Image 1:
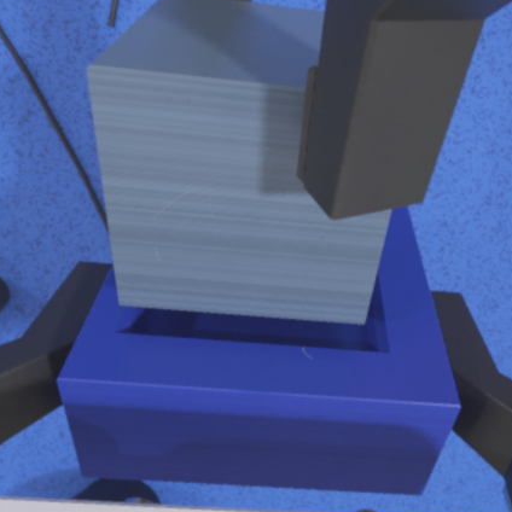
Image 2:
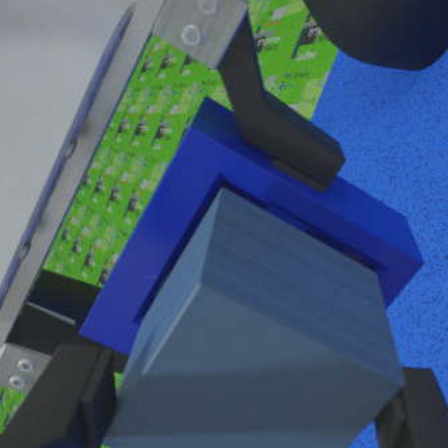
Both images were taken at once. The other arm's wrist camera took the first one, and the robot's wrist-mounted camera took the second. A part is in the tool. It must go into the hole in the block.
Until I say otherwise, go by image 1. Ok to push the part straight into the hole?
No. Move the part 2.7 mm right and 1.6 mm away from the camera. Then push it straight in.

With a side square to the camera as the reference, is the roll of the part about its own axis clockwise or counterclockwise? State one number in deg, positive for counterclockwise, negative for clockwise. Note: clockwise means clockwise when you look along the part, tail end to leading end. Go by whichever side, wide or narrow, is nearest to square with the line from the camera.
-3

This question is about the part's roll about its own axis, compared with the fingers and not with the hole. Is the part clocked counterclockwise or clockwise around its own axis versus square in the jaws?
clockwise

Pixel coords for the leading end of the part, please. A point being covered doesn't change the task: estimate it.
[254, 242]

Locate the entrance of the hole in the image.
[265, 256]

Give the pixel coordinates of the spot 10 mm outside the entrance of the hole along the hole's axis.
[267, 223]

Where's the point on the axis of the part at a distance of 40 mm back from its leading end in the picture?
[264, 81]

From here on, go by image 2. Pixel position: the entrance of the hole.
[258, 295]

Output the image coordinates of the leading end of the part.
[257, 296]

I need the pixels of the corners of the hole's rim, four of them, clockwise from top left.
[222, 181], [380, 270], [287, 388], [140, 320]

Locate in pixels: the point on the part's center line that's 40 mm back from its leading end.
[250, 388]

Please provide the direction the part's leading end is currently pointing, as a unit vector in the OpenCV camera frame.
[-0.04, -0.52, 0.86]

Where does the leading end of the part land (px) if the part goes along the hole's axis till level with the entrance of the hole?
[258, 286]

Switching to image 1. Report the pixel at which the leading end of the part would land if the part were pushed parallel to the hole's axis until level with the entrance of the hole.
[253, 259]
